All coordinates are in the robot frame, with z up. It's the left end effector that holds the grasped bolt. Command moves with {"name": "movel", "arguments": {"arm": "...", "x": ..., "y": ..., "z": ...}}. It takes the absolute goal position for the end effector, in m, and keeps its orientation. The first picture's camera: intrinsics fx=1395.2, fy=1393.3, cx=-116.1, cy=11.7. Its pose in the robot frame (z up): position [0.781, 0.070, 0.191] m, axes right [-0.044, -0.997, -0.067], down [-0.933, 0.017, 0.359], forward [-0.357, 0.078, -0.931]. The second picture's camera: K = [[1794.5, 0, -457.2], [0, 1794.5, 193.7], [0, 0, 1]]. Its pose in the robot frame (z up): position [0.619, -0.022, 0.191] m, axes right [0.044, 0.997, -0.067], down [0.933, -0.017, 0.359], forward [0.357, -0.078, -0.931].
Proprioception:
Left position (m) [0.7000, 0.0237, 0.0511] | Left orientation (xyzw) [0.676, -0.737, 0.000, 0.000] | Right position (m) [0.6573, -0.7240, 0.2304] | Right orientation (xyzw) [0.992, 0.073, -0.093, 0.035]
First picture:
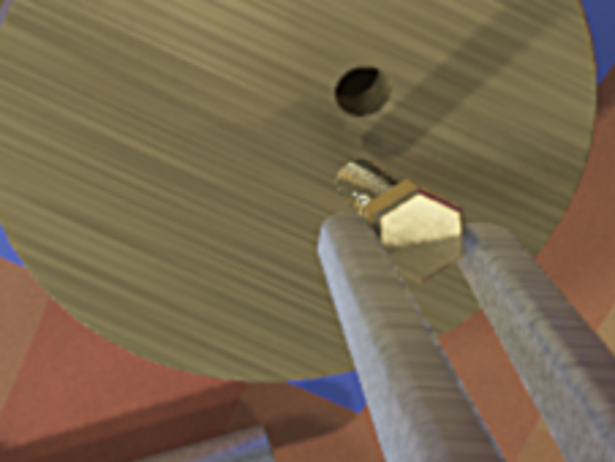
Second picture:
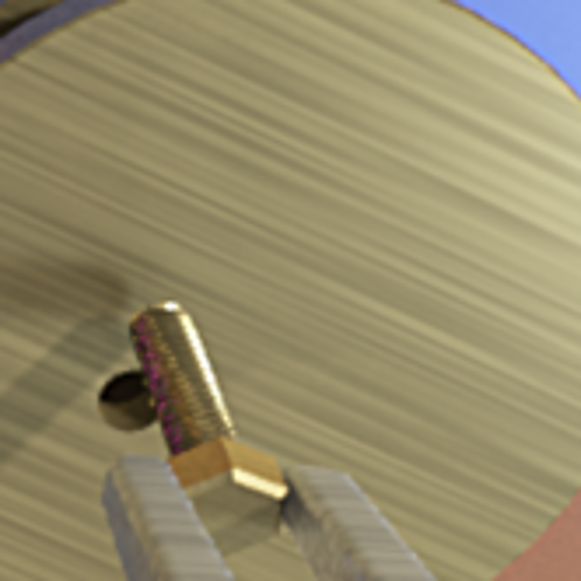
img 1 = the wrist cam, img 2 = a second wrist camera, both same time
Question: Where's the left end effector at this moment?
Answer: [0.7000, 0.0237, 0.0511]
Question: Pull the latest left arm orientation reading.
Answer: [0.676, -0.737, 0.000, 0.000]
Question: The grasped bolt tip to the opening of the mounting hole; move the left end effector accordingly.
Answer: {"name": "movel", "arguments": {"arm": "left", "x": 0.7105, "y": 0.0230, "z": 0.0467}}
